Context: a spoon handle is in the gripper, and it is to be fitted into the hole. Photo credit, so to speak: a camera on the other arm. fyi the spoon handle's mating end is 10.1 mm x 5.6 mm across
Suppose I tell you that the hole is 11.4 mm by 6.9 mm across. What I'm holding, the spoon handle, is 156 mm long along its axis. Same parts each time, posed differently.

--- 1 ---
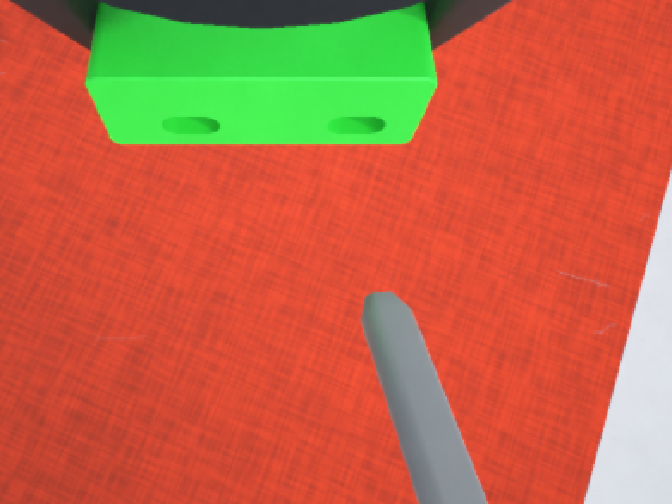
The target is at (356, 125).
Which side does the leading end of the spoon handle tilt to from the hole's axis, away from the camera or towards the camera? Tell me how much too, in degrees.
Away, 17 degrees
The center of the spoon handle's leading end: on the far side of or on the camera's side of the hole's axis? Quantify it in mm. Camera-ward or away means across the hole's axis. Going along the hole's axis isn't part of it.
Far side, 12 mm
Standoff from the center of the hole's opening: 30 mm

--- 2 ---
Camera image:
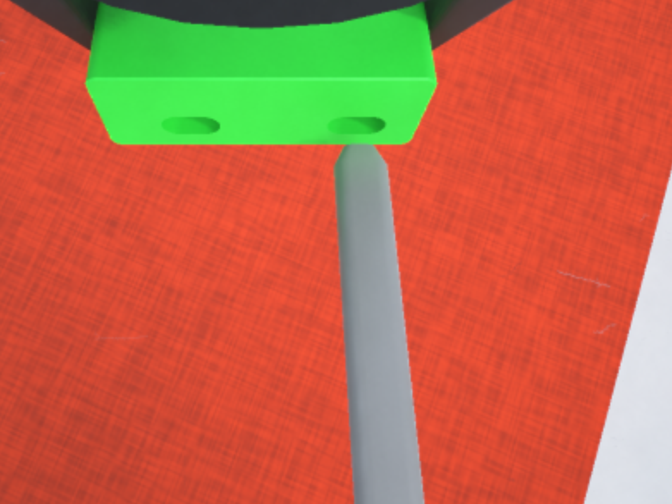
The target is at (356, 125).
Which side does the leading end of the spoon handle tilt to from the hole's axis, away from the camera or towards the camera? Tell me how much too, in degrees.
0 degrees
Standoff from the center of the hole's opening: 5 mm

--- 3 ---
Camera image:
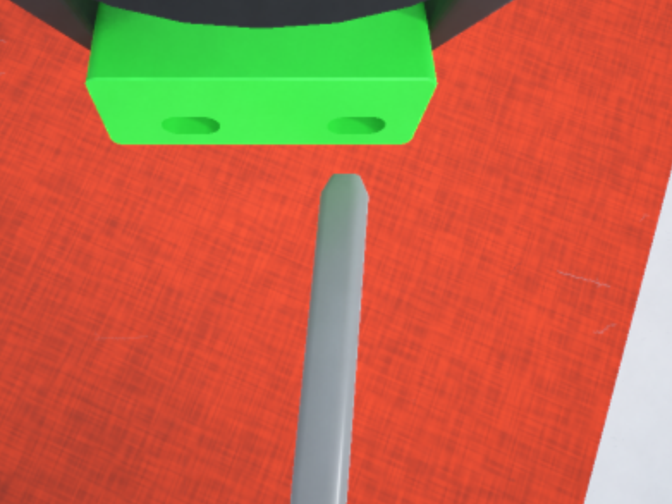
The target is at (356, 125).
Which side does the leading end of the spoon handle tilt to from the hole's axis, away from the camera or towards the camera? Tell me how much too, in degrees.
Towards, 8 degrees
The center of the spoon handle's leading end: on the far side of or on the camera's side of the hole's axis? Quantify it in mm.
Far side, 11 mm
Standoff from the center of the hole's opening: 6 mm

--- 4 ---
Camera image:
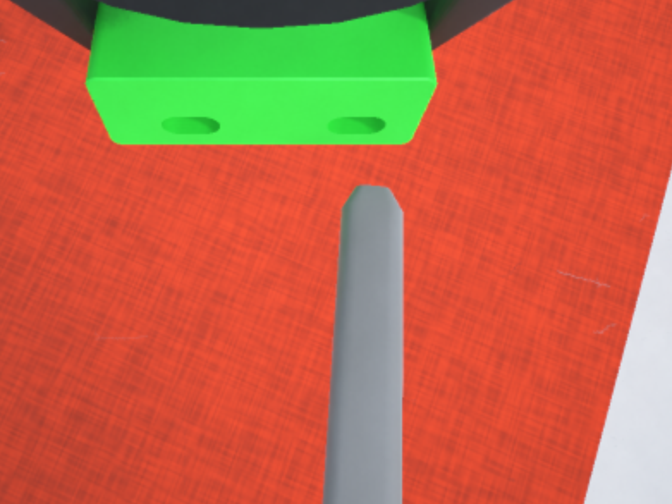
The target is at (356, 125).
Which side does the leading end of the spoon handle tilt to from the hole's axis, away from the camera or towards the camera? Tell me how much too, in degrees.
Away, 6 degrees
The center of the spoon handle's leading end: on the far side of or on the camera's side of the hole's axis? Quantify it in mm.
Camera's side, 8 mm
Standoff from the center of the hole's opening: 17 mm

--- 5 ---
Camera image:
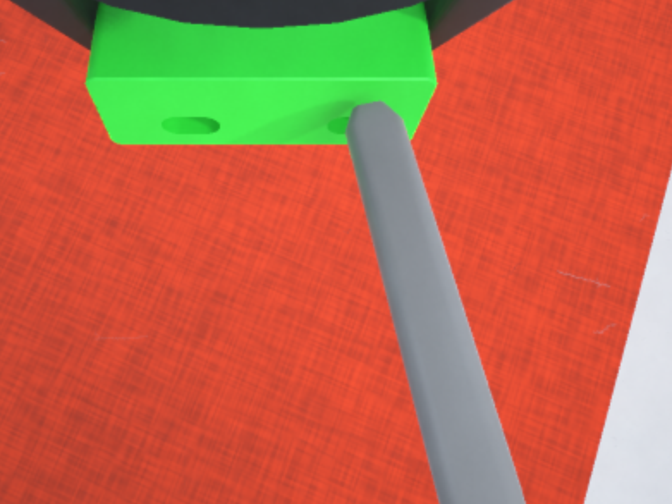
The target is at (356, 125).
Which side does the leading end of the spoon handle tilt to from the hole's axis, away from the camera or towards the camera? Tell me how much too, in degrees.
Away, 2 degrees
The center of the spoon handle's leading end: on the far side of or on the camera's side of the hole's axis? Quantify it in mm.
Camera's side, 12 mm
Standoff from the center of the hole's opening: 3 mm

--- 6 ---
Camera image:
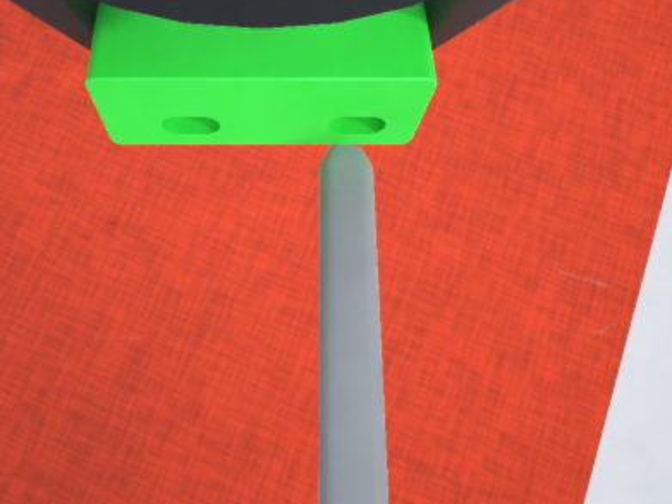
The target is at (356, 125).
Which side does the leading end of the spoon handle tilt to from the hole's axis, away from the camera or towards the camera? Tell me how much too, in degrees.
Away, 1 degree
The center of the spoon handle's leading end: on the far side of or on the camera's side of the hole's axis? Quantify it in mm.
0 mm
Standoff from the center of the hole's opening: 5 mm

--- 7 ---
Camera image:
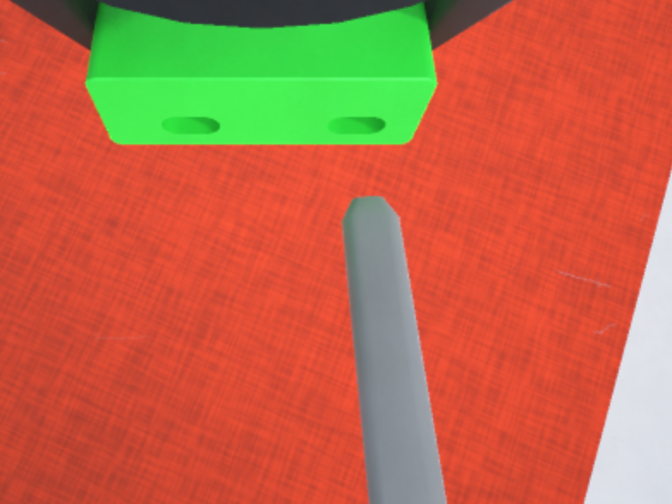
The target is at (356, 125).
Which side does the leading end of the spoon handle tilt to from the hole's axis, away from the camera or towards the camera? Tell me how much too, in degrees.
Away, 10 degrees
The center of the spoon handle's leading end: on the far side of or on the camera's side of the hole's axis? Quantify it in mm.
Camera's side, 1 mm
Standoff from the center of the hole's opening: 16 mm

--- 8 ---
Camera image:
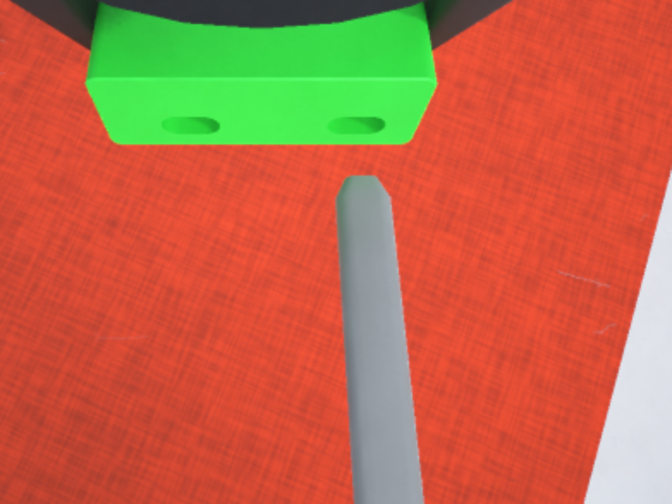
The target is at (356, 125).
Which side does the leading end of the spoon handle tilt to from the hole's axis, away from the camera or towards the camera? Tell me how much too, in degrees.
0 degrees
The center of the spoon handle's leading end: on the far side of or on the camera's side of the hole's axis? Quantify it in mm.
0 mm
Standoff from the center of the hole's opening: 11 mm
